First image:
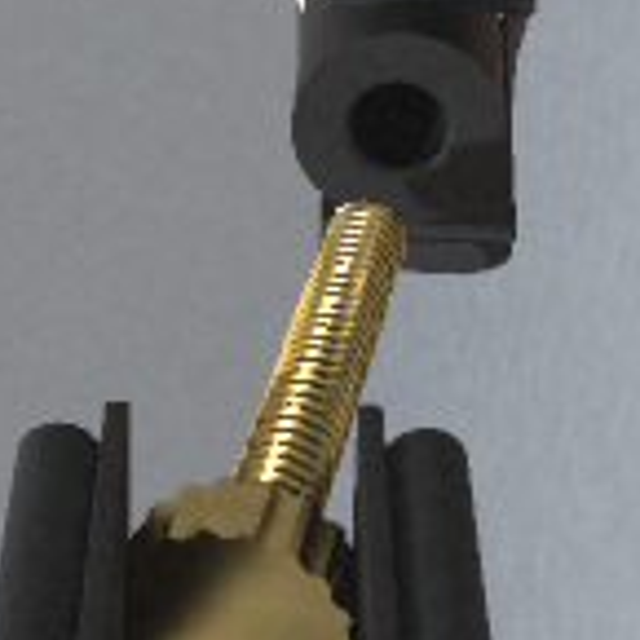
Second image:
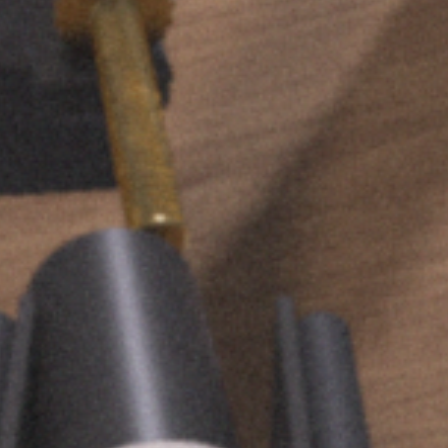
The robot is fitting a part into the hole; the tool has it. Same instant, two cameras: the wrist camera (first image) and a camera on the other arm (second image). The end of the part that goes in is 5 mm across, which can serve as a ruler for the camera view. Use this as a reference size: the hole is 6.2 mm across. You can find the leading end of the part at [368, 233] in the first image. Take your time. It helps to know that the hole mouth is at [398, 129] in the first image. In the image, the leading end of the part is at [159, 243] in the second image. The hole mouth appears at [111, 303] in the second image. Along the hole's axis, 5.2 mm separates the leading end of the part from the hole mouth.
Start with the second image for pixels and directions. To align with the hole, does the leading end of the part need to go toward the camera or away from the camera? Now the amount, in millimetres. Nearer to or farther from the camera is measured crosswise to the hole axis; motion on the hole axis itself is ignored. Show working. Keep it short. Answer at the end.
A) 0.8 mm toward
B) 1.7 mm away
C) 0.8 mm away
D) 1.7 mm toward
The second image: tip at [159, 243], hole at [111, 303]
The first image: tip at [368, 233], hole at [398, 129]
Let g be the gap along the axis, d the offset away from the second image's camera, and s the offset to the right in the second image
s ≈ 4.6 mm
In the second image it looks 3.9 mm out along the axis: 0.59 g - 0.8 d + 0.03 s = 3.9
In the first image it looks -1.7 mm across the axis (right is positive): 0.98 d - 0.19 s = -1.7
Solving: g = 5.2 mm, d = -0.8 mm
So: C

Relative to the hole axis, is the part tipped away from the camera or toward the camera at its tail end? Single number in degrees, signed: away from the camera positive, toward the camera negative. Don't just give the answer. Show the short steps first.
Tip at [159, 243]
30 mm back along its center line: [118, 29]
If it were straight, that would be at [118, 70]
The difference has a component of 41.5 px toward the camera
At about 9.18 px/mm, that's 41.5 / 9.18 = 4.5 mm
Its tail end leans asin(4.5 / 30) = 9° that way, so its tip points away from the camera
So: -9
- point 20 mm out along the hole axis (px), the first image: [394, 308]
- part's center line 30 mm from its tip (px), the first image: [261, 547]
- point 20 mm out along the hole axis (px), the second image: [87, 167]
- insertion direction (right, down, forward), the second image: [0.14, 0.38, -0.92]
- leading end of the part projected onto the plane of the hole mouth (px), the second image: [168, 282]
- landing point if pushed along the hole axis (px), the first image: [370, 189]

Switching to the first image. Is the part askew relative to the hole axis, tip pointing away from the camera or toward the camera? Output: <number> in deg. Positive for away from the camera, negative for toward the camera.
0
